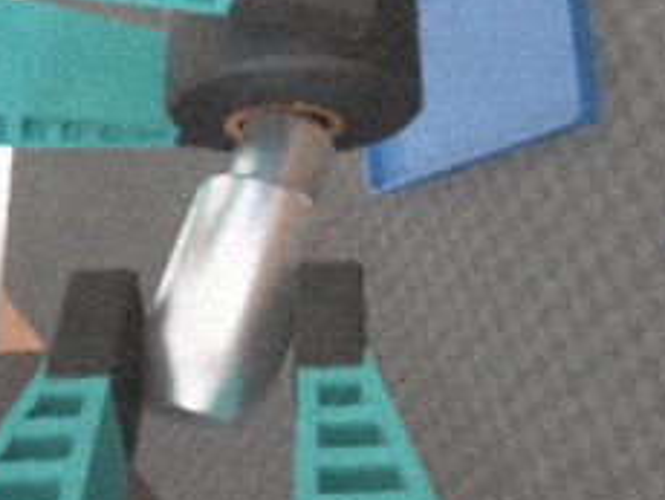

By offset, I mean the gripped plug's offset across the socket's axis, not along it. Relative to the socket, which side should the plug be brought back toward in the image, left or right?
Left
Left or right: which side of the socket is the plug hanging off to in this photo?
right
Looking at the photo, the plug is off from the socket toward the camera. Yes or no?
Yes
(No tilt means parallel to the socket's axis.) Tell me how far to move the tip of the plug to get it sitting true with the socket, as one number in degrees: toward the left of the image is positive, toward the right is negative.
18°
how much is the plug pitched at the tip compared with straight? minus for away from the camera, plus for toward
-8°
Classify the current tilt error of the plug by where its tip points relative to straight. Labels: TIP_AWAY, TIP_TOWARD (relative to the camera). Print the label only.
TIP_AWAY
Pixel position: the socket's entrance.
[284, 125]
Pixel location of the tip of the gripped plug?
[294, 126]
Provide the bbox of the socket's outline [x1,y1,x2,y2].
[237, 109, 330, 141]
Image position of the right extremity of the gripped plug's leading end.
[325, 135]
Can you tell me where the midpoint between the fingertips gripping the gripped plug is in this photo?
[222, 309]
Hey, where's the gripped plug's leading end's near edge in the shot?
[295, 111]
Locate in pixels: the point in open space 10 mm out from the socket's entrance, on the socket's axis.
[285, 189]
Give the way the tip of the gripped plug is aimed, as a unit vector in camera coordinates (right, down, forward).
[0.27, -0.83, 0.49]
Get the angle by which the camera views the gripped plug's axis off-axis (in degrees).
63
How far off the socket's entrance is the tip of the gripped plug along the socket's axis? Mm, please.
2 mm
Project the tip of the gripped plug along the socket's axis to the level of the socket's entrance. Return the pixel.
[294, 115]
